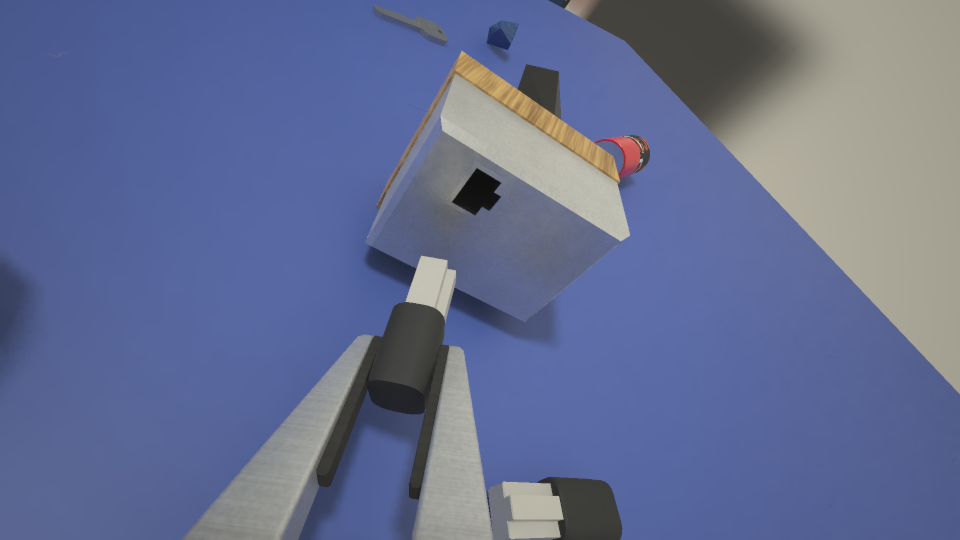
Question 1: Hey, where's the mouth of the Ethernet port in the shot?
(475, 192)

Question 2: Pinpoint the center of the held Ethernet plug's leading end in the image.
(434, 272)

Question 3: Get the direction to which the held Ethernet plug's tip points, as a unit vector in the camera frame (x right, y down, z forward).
[0.17, -0.76, 0.63]

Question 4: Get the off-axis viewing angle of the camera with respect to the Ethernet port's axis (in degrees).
34°

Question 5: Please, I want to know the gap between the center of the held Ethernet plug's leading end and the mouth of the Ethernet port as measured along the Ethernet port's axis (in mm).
12.6 mm

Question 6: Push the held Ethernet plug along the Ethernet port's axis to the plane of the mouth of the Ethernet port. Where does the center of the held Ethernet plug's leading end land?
(442, 240)

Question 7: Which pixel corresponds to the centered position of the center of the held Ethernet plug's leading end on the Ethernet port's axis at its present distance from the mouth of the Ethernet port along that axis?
(470, 224)

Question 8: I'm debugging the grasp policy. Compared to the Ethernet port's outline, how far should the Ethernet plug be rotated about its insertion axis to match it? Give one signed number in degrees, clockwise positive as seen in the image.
27°

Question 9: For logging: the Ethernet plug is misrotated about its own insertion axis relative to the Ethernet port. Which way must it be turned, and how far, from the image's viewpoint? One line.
clockwise 27 degrees

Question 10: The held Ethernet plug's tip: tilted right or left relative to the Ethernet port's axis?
Right

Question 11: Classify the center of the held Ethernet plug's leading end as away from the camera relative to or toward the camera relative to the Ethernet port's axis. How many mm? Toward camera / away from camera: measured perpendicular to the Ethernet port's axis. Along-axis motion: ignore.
Away, 17.5 mm

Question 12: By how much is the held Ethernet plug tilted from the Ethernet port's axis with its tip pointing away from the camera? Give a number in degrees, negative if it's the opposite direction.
-7

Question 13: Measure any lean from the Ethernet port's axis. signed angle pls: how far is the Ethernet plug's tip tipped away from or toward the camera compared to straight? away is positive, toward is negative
-7°

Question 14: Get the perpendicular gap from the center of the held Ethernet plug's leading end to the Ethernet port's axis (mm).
18.5 mm
